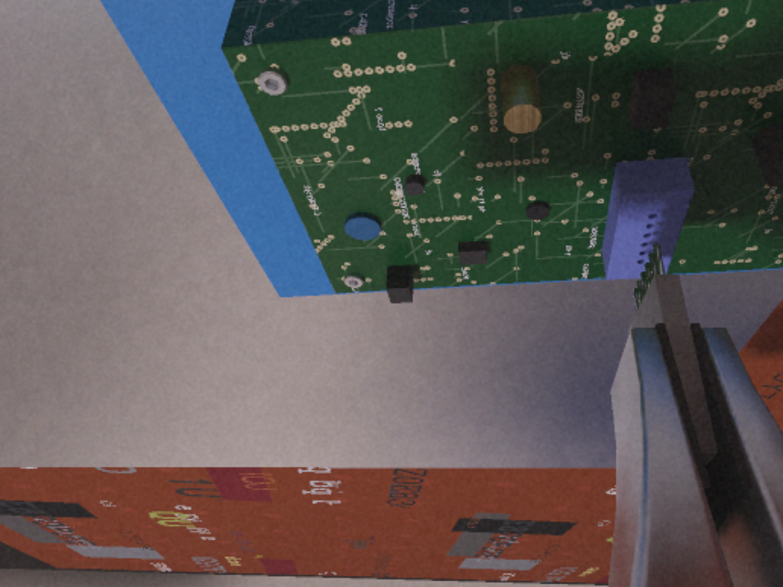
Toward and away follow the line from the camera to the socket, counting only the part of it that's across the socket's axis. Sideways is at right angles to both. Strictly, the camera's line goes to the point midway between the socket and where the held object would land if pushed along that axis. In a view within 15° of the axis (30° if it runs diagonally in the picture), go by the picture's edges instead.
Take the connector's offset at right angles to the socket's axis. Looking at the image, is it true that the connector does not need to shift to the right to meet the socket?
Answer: No
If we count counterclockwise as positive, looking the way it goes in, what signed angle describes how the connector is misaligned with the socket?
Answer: -5°
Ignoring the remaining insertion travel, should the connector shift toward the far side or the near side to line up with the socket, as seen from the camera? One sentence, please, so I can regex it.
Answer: It should shift toward the far side.
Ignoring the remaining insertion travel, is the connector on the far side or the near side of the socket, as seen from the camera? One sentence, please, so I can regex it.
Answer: It is on the near side.
